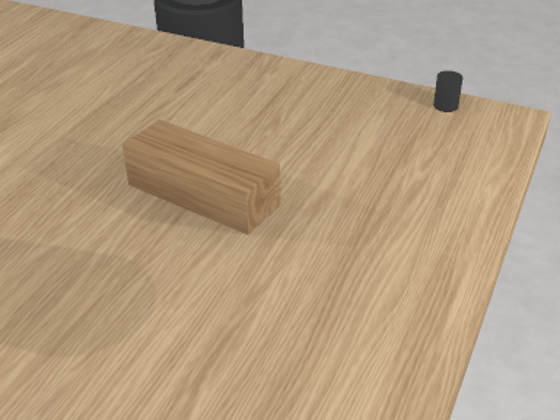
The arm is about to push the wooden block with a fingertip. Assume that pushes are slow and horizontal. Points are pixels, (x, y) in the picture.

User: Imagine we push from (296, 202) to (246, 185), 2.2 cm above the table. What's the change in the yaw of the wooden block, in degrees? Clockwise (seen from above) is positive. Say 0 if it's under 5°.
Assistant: 0
